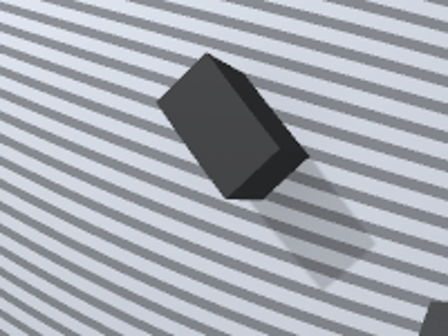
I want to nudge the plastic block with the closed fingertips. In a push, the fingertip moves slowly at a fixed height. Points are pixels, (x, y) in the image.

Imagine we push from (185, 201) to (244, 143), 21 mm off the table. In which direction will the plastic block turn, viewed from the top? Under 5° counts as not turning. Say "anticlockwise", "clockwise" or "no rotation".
anticlockwise
